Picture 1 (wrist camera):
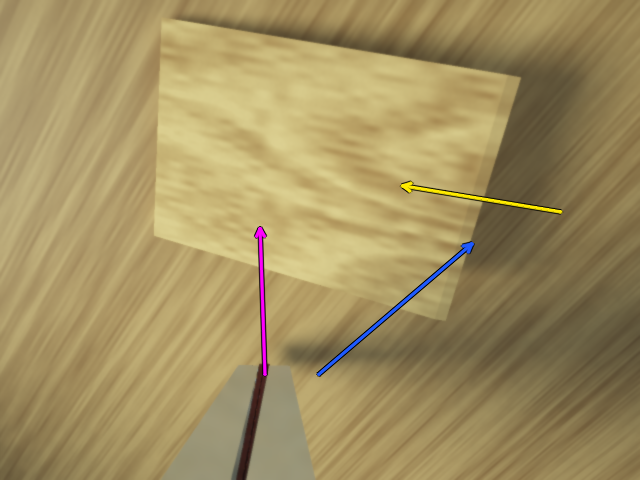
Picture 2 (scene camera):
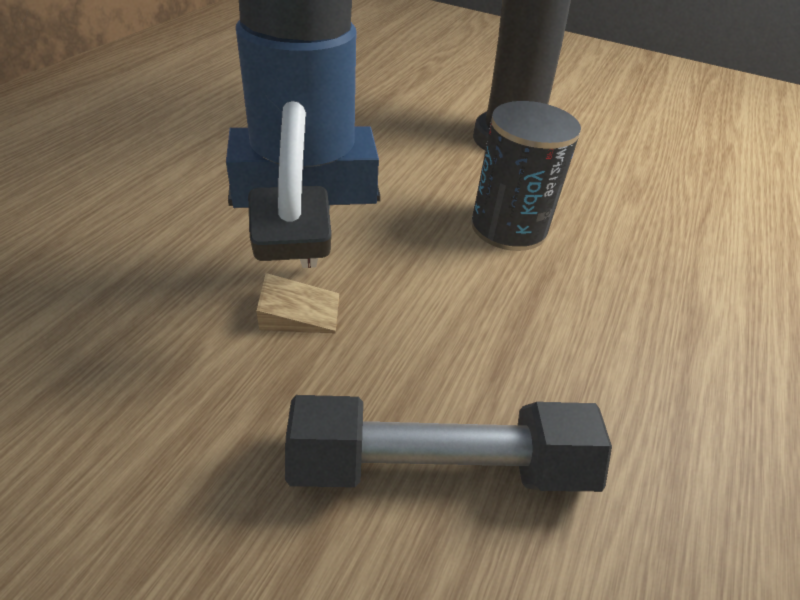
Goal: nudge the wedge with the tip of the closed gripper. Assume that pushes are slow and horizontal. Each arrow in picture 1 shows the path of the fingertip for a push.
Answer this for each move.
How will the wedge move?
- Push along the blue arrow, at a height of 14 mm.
It slides, and turns counterclockwise by about 30° (seen from above).
